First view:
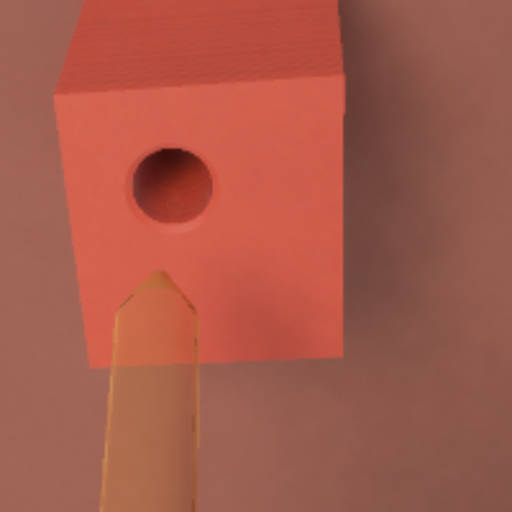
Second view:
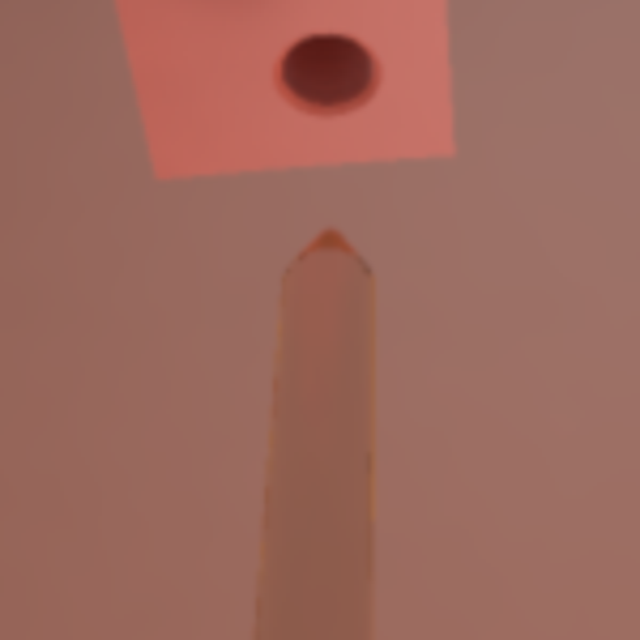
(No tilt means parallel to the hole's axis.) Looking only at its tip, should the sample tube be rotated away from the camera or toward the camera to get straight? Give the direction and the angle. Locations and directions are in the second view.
Toward the camera, 7°
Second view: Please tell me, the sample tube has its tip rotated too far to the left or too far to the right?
Too far to the right.
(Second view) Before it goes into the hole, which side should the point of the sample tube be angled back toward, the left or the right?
It should be angled back toward the left.
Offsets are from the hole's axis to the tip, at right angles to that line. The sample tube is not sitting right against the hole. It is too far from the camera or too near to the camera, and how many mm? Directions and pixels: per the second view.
Too far from the camera, by 1.5 mm.
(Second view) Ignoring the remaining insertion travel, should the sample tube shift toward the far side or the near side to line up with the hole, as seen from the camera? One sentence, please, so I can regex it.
It should shift toward the near side.
